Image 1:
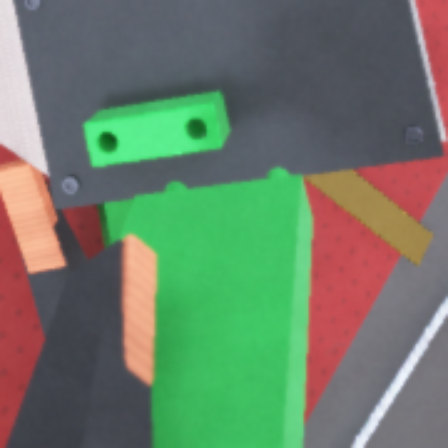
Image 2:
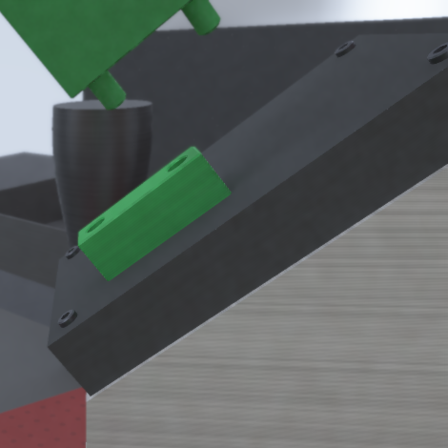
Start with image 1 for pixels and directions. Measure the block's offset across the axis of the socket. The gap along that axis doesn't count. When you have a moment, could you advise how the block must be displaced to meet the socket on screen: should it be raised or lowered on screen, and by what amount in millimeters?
Raised, 2.3 mm
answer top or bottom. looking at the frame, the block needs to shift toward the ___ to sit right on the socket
top
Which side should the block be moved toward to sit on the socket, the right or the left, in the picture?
left
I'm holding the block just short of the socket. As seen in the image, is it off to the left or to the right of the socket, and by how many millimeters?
To the right, 20.0 mm
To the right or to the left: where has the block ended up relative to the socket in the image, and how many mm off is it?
To the right, 20.0 mm
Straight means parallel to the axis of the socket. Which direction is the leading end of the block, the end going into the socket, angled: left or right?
left
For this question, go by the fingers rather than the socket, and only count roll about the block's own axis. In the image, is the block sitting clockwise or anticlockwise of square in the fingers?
clockwise
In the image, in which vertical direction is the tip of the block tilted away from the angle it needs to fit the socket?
Up
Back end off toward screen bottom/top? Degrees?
Toward screen bottom, 12°
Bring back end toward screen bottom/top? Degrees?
Toward screen top, 12°
